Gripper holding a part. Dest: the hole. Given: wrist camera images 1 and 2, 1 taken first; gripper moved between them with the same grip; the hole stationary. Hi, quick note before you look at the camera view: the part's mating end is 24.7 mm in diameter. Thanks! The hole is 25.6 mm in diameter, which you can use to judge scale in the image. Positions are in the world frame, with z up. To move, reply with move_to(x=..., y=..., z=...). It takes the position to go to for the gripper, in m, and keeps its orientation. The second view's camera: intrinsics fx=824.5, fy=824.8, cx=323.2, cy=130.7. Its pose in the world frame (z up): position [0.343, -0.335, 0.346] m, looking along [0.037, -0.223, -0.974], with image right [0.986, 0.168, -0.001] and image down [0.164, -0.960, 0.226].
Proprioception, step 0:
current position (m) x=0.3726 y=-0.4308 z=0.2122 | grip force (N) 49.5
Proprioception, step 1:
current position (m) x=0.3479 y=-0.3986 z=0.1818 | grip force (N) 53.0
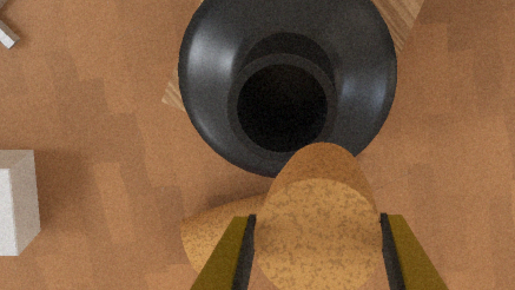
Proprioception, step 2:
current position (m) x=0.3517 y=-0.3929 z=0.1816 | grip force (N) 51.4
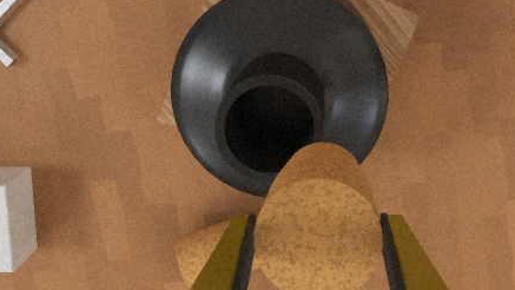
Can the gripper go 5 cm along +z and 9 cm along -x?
move_to(x=0.2617, y=-0.3929, z=0.2316)

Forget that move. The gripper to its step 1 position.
move_to(x=0.3479, y=-0.3986, z=0.1818)
